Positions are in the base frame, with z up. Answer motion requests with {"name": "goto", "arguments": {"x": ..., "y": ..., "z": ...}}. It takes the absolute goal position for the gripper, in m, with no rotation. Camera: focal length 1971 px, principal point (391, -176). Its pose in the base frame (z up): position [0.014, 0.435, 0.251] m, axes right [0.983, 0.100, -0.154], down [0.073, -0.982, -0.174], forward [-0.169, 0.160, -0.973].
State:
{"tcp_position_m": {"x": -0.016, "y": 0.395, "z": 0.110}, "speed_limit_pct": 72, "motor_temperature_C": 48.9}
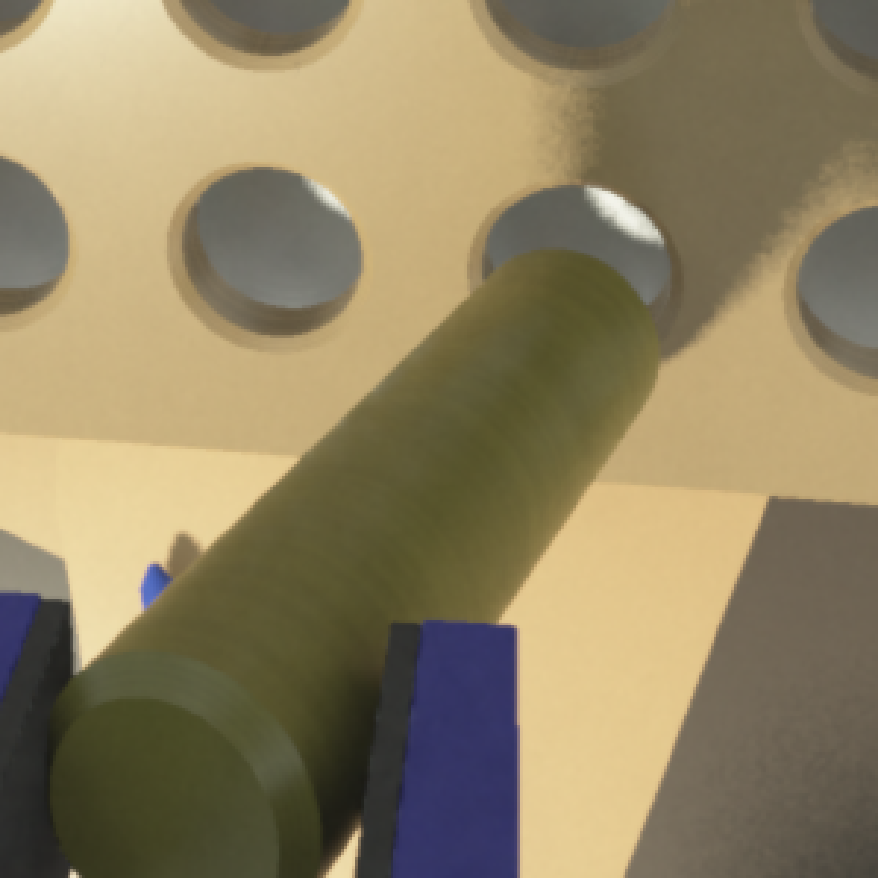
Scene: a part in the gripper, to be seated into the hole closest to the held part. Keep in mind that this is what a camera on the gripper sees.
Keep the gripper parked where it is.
{"name": "goto", "arguments": {"x": -0.016, "y": 0.395, "z": 0.110}}
